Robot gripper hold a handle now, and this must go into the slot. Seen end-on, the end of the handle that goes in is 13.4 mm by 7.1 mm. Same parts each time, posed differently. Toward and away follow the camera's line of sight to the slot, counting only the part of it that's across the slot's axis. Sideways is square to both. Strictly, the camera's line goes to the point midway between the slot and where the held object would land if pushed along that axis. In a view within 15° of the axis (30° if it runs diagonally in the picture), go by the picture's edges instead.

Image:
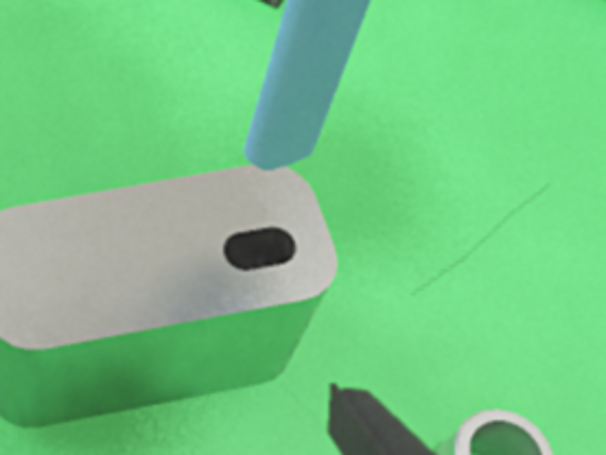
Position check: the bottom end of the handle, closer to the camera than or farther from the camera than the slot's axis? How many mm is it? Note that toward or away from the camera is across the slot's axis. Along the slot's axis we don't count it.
farther, 4 mm

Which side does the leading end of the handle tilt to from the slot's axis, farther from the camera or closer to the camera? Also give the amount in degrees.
closer, 1 degree

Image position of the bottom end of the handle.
[275, 158]

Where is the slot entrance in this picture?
[259, 248]

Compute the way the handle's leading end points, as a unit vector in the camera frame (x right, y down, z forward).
[0.01, 0.54, 0.84]

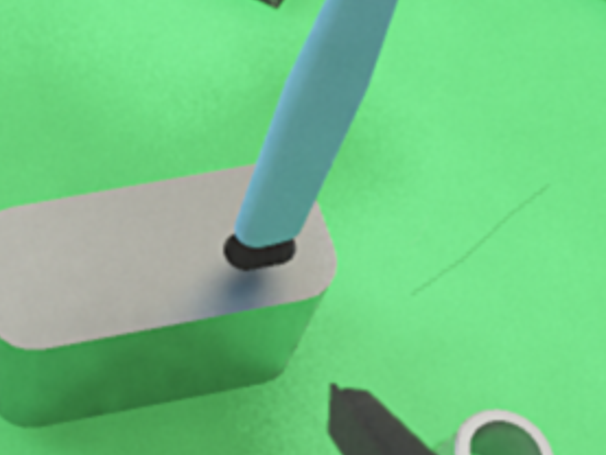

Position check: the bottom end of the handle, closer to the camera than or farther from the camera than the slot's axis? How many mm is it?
closer, 2 mm

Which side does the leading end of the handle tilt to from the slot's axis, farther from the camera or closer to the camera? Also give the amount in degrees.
farther, 1 degree

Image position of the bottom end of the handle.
[264, 235]

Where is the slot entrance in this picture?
[259, 248]

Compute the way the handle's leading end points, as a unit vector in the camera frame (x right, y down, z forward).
[0.00, 0.51, 0.86]

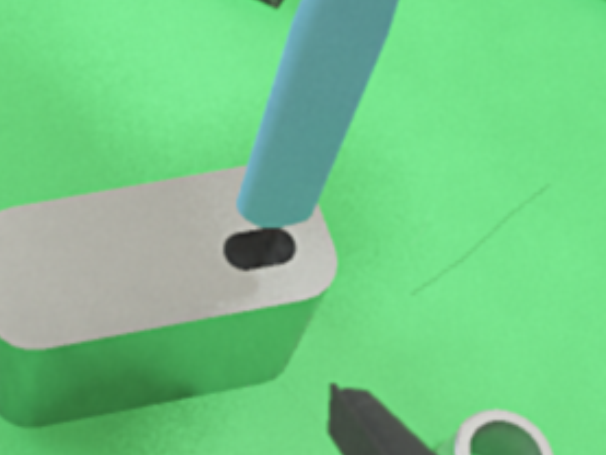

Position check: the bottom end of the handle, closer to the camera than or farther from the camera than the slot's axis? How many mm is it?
closer, 11 mm

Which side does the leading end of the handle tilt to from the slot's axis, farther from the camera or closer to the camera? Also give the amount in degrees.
closer, 1 degree

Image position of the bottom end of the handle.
[271, 216]

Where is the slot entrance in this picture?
[259, 248]

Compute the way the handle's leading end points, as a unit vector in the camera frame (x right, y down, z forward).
[0.01, 0.54, 0.84]

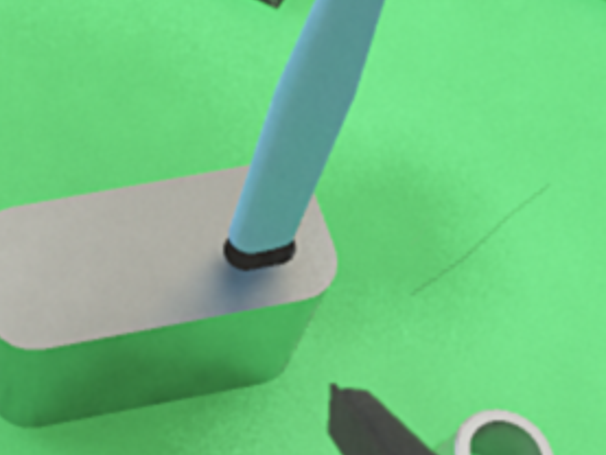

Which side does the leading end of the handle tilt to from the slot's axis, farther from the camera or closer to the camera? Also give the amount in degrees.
0 degrees

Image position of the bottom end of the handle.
[258, 241]

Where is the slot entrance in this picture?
[259, 248]

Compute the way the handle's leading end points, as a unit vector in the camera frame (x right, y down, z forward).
[0.01, 0.53, 0.85]

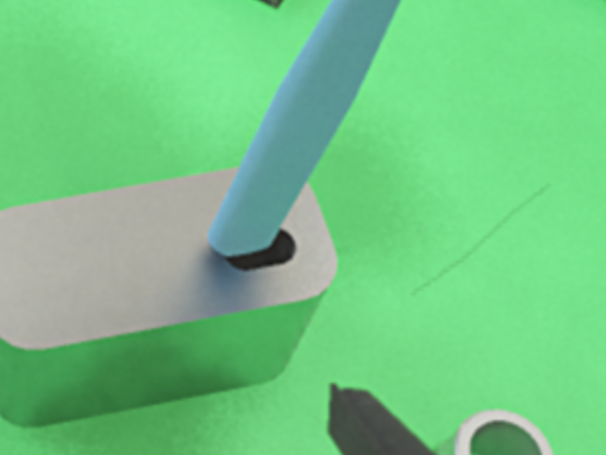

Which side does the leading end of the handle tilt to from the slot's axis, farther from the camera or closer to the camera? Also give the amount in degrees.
closer, 3 degrees

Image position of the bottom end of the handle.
[235, 244]

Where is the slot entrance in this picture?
[259, 248]

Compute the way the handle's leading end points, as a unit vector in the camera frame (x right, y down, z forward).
[-0.09, 0.54, 0.84]

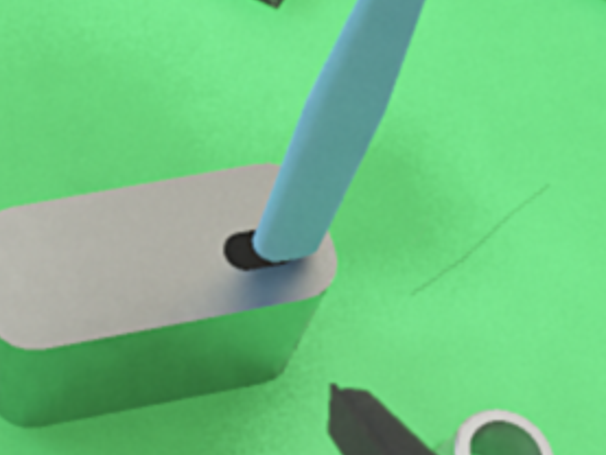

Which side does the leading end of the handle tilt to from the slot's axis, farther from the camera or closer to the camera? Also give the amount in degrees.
0 degrees

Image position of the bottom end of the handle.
[282, 250]

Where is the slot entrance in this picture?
[259, 248]

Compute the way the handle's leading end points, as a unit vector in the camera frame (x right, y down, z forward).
[0.01, 0.52, 0.85]
